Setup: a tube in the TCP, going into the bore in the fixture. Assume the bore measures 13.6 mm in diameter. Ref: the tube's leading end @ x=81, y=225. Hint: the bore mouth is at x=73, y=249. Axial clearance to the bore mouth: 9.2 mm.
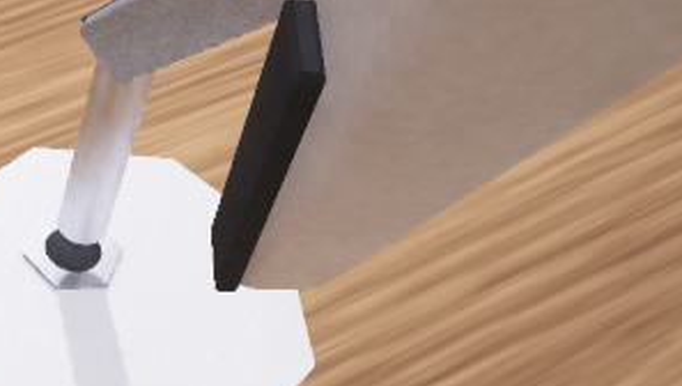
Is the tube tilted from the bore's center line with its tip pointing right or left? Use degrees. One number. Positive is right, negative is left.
0
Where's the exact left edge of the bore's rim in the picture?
x=45, y=241
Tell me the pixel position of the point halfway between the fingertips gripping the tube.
x=114, y=29
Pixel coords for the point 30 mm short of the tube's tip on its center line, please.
x=110, y=123
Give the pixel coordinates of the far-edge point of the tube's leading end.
x=86, y=208
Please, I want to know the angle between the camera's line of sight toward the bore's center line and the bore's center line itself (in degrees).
42°
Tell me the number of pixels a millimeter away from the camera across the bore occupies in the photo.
3.2
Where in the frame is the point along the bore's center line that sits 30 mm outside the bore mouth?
x=98, y=155
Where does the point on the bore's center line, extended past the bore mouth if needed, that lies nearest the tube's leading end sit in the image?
x=80, y=222
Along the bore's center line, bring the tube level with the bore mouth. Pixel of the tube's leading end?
x=74, y=251
